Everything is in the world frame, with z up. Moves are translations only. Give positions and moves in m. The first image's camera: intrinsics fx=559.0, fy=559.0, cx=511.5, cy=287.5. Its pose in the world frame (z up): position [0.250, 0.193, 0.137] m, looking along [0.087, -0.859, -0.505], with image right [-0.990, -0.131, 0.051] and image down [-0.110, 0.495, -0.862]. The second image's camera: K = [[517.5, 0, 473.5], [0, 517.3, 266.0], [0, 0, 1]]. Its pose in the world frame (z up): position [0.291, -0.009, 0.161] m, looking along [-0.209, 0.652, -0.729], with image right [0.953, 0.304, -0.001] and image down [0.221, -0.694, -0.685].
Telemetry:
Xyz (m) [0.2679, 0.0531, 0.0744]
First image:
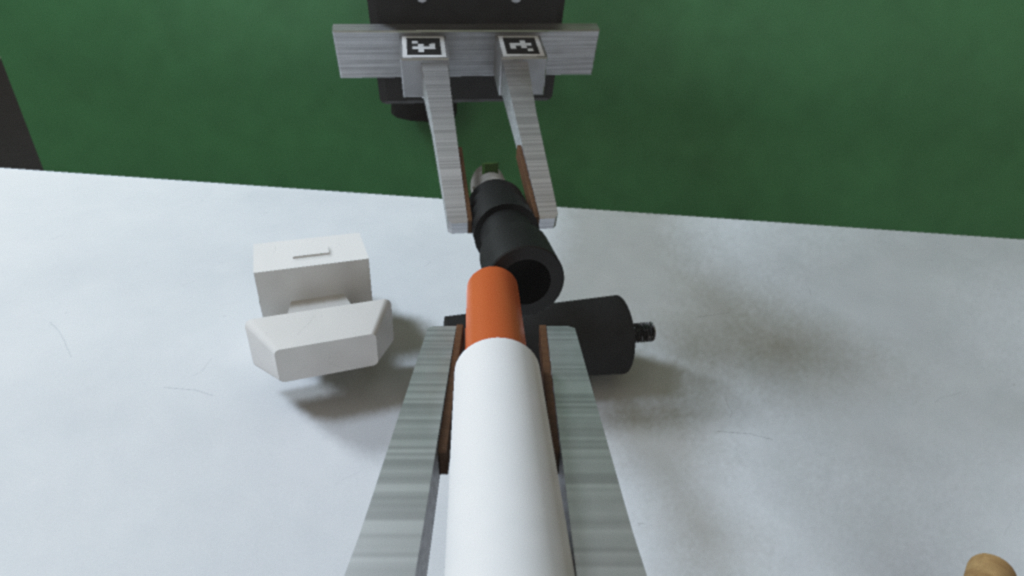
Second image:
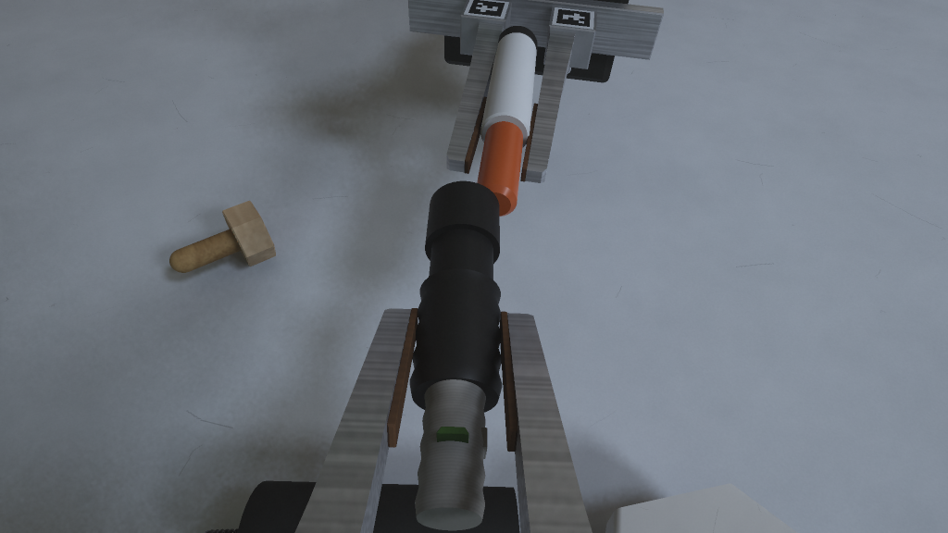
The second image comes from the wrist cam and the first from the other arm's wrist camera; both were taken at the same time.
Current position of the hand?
[0.2679, 0.0531, 0.0744]

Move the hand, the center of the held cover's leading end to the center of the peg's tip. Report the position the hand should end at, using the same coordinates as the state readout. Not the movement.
[0.2749, 0.0563, 0.0744]

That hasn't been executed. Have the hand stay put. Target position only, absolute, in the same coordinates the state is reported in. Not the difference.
[0.2679, 0.0531, 0.0744]
